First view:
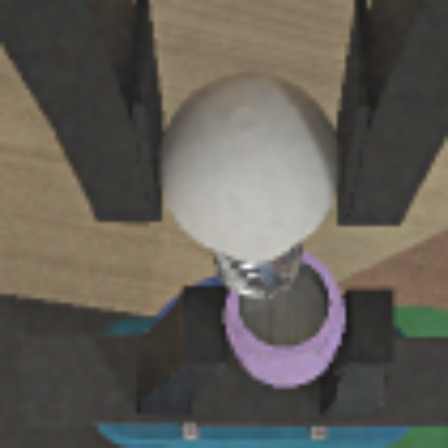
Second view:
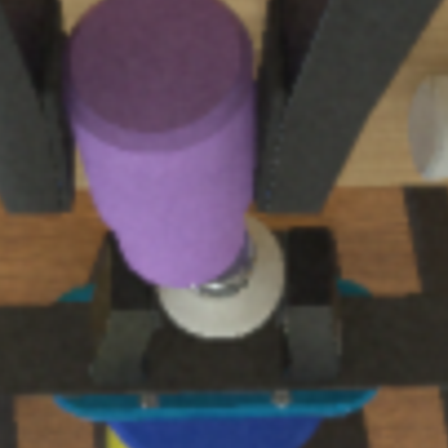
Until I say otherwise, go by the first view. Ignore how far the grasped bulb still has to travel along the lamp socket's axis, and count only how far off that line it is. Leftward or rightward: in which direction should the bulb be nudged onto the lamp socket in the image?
Rightward
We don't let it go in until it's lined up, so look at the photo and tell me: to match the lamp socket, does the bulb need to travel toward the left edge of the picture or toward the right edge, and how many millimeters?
Toward the right edge, 3.3 mm
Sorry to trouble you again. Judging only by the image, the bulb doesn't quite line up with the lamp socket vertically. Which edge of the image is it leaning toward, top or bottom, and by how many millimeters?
Top, 3.8 mm
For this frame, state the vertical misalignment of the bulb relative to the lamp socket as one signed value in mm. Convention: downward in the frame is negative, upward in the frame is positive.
+3.8 mm
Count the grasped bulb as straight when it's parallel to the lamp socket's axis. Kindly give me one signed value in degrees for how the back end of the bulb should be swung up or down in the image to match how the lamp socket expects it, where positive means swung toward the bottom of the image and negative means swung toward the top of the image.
+14°
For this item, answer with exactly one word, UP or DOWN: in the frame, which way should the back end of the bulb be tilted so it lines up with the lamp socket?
DOWN
